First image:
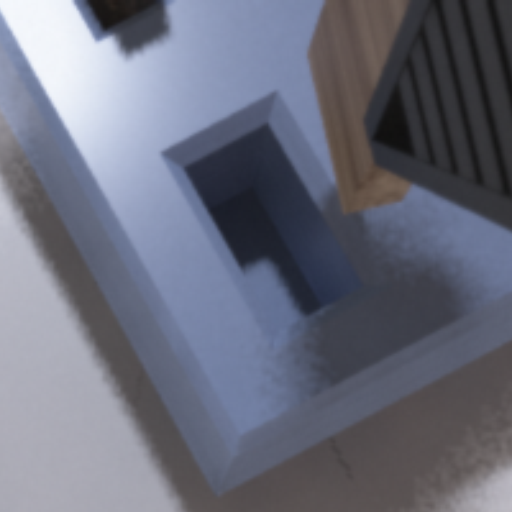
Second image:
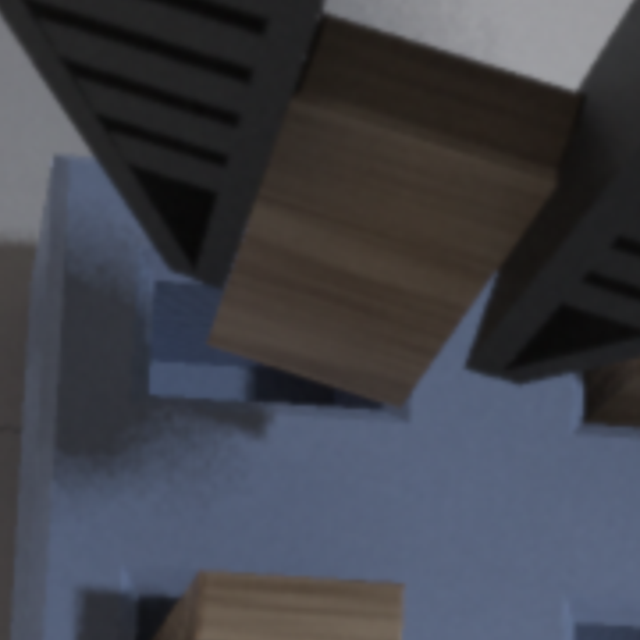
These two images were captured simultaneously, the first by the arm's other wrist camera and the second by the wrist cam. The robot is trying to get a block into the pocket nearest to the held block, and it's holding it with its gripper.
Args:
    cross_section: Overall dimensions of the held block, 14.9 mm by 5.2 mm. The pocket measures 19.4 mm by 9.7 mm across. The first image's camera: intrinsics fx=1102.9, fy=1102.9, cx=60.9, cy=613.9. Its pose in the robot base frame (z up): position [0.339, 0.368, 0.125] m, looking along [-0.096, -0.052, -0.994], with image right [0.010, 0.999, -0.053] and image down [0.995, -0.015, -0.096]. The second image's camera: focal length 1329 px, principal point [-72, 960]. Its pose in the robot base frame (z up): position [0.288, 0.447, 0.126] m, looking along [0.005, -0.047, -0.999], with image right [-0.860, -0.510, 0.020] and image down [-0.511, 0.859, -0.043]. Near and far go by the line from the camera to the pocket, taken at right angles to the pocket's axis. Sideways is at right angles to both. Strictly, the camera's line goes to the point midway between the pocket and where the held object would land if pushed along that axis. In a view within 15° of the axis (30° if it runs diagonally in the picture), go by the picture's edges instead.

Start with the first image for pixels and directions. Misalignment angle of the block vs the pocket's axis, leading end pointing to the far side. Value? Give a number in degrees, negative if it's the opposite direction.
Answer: +2
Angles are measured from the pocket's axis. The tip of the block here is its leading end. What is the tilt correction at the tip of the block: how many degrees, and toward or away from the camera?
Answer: 2° toward the camera
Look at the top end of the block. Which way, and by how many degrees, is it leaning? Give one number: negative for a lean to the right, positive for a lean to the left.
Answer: -2°
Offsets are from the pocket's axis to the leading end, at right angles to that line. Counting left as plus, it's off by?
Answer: -4.1 mm
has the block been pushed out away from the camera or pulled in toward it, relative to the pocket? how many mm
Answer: pushed out away from the camera, 4.8 mm
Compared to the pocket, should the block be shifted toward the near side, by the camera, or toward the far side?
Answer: Toward the near side, 4.8 mm.
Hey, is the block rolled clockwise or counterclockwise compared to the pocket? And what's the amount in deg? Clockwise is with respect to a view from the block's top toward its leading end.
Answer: 16 degrees clockwise
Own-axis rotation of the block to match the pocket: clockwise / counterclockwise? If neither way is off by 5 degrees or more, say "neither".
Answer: counterclockwise
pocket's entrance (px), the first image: [274, 218]
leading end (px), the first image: [352, 129]
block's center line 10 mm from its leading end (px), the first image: [381, 67]
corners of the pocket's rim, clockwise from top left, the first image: [183, 159], [270, 113], [367, 278], [279, 325]
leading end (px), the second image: [313, 346]
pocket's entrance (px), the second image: [274, 334]
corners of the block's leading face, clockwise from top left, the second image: [228, 282], [421, 345], [399, 410], [205, 347]
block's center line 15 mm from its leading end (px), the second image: [375, 223]
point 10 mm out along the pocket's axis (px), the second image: [312, 265]
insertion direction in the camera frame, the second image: [-0.02, 0.04, 1.00]
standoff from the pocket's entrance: 10.4 mm
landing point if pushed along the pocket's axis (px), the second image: [273, 410]
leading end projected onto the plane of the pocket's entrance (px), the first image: [330, 185]
